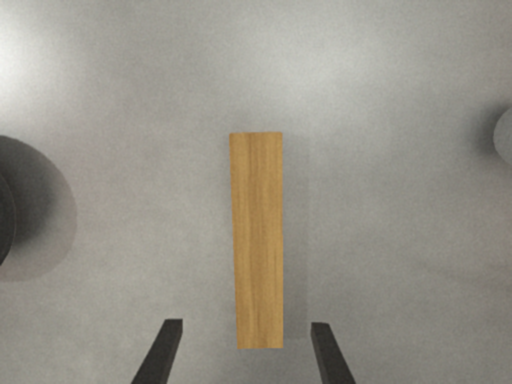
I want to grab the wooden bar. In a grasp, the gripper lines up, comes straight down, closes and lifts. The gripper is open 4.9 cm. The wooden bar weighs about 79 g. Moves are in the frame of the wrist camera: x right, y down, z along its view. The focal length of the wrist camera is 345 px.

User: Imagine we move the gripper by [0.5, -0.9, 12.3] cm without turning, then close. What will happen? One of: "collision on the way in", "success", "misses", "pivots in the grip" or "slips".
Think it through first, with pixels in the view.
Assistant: Open fingertips: [225, 248] and [291, 250]
Their height above the table: 2.3 cm
Way in: clear.
Between the pads: nothing. They close 0.2 cm short of it.
Answer: misses
